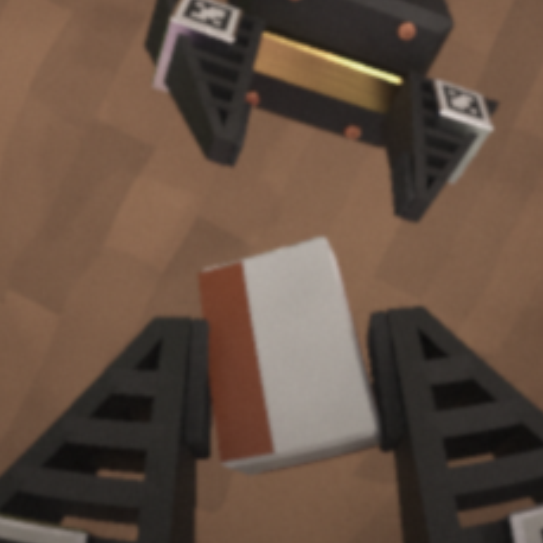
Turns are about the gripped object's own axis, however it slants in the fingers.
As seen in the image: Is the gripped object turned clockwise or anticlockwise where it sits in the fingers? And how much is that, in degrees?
anticlockwise, 15 degrees
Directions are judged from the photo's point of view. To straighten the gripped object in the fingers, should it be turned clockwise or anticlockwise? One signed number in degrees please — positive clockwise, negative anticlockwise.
15
